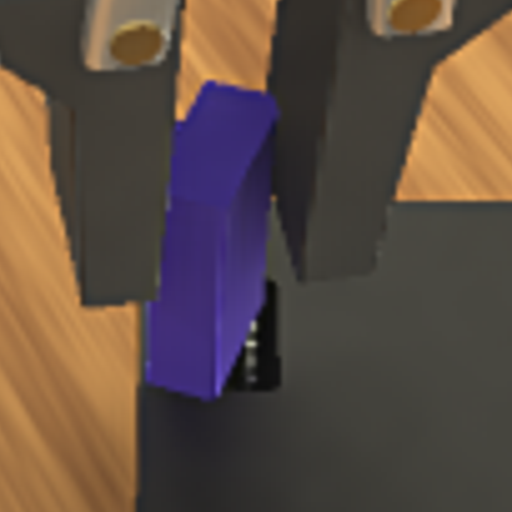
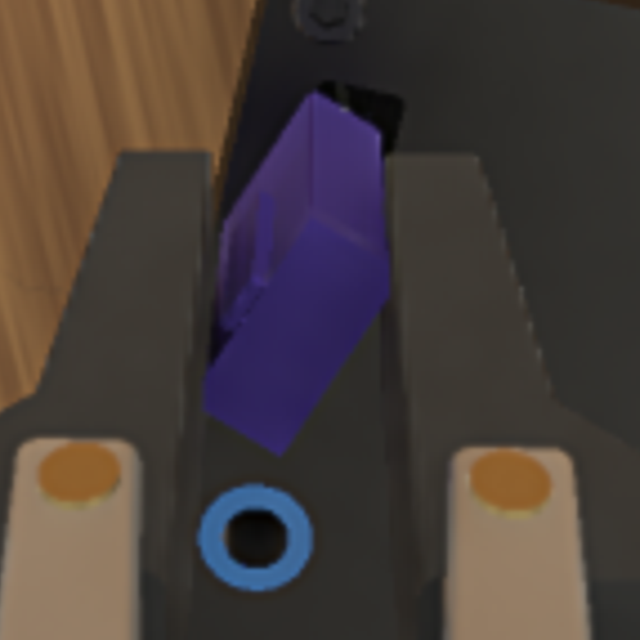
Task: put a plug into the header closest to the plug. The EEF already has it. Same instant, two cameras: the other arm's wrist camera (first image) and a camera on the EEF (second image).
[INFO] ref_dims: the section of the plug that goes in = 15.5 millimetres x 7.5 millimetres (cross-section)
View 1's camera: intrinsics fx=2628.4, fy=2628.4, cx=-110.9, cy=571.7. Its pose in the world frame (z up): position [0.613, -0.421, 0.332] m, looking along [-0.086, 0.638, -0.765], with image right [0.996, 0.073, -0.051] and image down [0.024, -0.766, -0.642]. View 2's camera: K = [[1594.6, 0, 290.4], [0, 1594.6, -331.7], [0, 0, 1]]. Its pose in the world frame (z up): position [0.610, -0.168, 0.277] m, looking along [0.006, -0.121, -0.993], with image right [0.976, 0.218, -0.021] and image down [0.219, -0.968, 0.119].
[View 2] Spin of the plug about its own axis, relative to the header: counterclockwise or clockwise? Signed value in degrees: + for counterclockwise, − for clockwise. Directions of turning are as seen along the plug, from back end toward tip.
-19

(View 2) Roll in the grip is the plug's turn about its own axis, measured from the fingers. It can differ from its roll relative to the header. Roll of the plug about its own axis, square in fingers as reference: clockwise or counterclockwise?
clockwise

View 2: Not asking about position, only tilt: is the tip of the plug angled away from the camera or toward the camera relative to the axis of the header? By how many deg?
0 degrees
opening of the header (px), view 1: (239, 333)
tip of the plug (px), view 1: (204, 342)
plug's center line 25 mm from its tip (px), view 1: (215, 156)
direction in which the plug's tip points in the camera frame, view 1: [0.05, 0.64, 0.76]
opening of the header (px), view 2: (343, 171)
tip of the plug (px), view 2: (301, 179)
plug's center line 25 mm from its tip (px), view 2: (296, 326)
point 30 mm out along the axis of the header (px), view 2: (348, 353)
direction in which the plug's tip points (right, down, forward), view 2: [0.02, -0.12, 0.99]
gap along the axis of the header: 0.1 mm
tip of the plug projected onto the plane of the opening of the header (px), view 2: (301, 178)
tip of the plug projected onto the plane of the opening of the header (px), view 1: (204, 343)

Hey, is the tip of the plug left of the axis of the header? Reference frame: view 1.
yes
